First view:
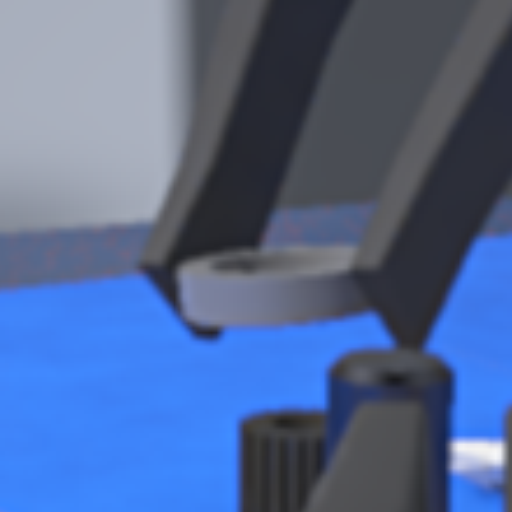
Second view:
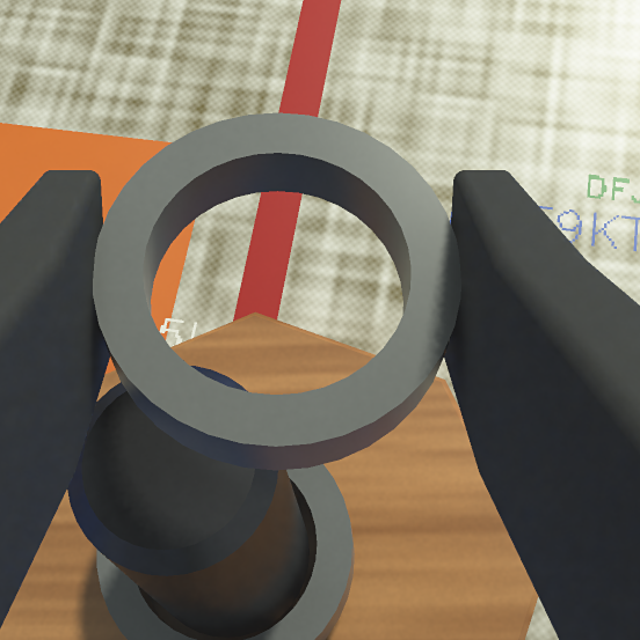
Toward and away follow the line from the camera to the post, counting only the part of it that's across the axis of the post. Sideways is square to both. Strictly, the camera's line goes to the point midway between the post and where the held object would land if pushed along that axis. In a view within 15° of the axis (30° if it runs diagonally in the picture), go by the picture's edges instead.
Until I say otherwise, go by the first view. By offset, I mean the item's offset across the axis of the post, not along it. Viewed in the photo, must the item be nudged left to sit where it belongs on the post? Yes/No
No

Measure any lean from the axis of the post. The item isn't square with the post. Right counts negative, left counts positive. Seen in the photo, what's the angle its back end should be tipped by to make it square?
-5°

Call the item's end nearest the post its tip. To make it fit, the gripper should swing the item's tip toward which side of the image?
Left

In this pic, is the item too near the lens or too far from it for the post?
Too near

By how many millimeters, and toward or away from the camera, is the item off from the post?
5.1 mm toward the camera.

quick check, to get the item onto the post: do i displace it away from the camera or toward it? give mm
away from the camera, 5.1 mm

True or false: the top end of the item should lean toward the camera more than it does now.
True
